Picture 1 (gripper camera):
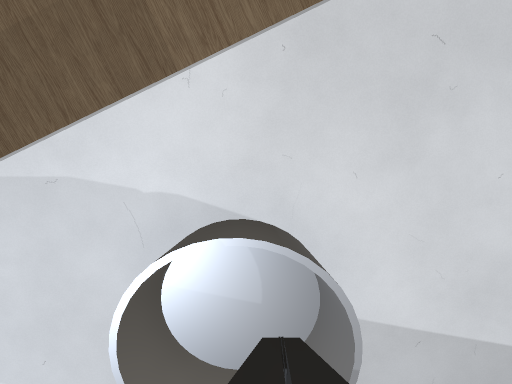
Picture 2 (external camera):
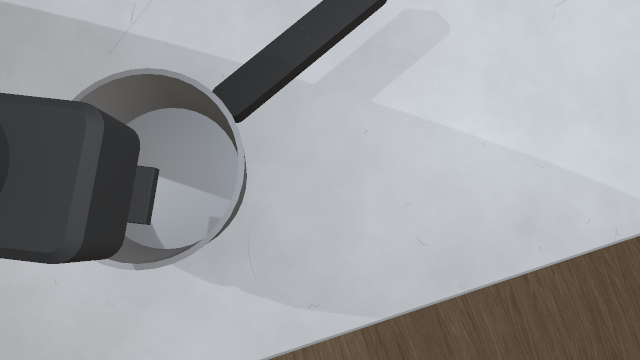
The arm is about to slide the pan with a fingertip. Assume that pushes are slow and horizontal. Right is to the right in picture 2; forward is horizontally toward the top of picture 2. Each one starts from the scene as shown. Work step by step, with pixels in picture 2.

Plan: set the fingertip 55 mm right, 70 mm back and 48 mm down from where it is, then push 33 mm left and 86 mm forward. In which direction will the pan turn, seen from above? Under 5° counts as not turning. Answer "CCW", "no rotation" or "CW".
Center of mass: [175, 162]
Path: [210, 314] to [164, 177]
Looking along the push, its line passes 10 mm left of the center of mass.
Pushing on the left turns it clockwise.
Answer: CW

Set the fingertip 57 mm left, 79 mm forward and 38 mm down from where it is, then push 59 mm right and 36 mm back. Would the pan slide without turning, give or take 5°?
Center of mass: [175, 162]
Path: [42, 77] to [129, 132]
Looking along the push, its line passes 1 mm left of the center of mass.
That leaves almost no lever to turn it.
Answer: Yes

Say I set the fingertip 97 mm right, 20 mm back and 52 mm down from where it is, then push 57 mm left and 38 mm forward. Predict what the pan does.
Center of mass: [175, 162]
Path: [279, 233] to [194, 175]
The line of the push goes through the center of mass.
That leaves almost no lever to turn it.
Answer: It slides along with almost no turn.
